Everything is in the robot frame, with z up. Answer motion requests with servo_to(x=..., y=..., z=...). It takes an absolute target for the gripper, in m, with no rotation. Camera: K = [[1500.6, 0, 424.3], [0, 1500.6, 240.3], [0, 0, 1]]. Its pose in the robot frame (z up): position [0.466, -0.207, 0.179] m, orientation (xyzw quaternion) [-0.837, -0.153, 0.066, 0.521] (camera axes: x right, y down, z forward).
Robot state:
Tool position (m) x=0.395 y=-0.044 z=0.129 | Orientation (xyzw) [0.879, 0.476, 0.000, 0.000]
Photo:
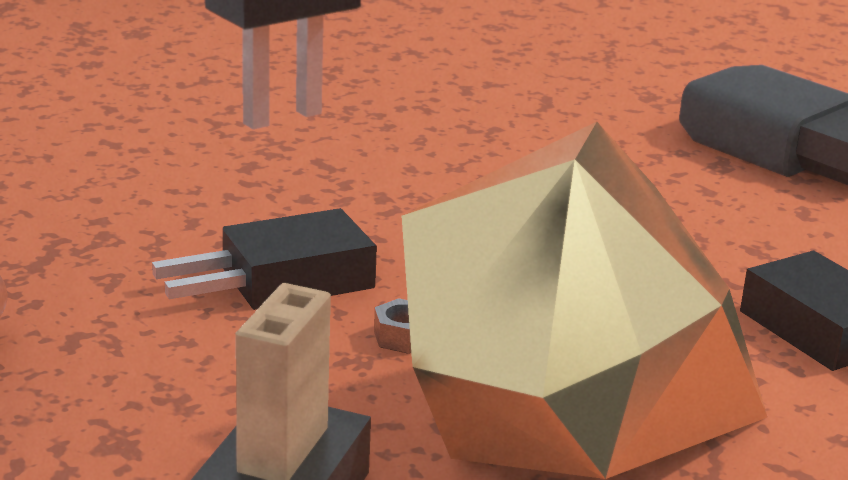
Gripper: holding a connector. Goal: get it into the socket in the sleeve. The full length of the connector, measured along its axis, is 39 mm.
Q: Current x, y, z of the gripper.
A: x=0.395 y=-0.044 z=0.129
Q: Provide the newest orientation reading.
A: [0.879, 0.476, 0.000, 0.000]
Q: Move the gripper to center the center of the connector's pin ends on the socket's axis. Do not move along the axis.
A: servo_to(x=0.395, y=-0.043, z=0.129)
